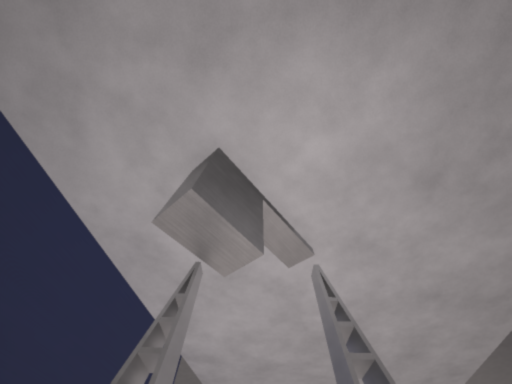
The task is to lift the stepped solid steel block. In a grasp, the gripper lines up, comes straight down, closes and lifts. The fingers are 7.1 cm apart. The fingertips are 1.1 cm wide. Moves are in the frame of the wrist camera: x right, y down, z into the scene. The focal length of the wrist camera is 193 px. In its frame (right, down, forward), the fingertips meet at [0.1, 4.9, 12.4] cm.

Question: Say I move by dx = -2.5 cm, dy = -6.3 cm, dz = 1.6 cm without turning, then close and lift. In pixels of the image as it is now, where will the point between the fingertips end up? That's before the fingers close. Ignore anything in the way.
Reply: [222, 172]

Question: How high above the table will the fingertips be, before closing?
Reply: 3.0 cm

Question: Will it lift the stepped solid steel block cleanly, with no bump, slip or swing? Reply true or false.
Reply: false
